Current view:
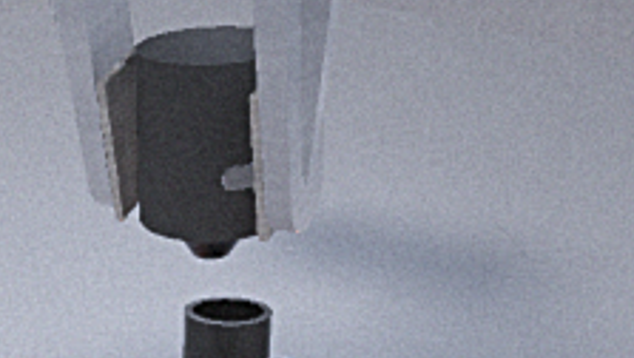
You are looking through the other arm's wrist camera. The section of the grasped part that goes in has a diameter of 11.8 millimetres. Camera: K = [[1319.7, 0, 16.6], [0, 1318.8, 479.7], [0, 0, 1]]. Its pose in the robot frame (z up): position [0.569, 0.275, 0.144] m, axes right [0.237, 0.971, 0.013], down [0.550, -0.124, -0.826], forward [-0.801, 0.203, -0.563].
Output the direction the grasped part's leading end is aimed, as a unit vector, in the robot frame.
[0.07, 0.07, -1.00]
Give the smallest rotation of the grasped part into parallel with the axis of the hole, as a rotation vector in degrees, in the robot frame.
[-4, -5, -1]
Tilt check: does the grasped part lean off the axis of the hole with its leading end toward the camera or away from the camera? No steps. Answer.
away
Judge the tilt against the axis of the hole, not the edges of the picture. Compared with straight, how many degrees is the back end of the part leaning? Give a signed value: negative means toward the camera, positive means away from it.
-6°
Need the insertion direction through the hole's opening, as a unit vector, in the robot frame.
[0.15, 0.00, -0.99]
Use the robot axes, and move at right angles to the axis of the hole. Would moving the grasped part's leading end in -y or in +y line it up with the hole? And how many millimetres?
+y, 1.4 mm
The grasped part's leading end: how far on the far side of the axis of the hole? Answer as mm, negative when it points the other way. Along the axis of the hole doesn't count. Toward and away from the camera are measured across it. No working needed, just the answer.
4.5
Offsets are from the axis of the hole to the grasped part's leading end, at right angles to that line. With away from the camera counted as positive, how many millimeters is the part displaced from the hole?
4.5 mm
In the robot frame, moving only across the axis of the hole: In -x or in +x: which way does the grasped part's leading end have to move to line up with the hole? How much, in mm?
+x, 5.3 mm
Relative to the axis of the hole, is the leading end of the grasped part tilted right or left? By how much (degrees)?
right, 2°
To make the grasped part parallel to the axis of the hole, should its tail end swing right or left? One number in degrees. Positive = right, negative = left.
2
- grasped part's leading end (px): (211,252)
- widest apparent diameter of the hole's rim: 72 px
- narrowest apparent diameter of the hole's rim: 23 px
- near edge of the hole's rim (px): (227,322)
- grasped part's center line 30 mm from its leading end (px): (212,78)
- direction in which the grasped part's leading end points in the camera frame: [0.07, 0.85, 0.52]
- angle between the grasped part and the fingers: 11°
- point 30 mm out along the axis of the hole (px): (236,134)
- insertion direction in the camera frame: [0.02, 0.90, 0.44]
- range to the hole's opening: 23.3 cm
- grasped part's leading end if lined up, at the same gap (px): (230,260)
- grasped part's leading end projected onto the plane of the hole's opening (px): (209,301)
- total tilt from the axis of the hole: 6°
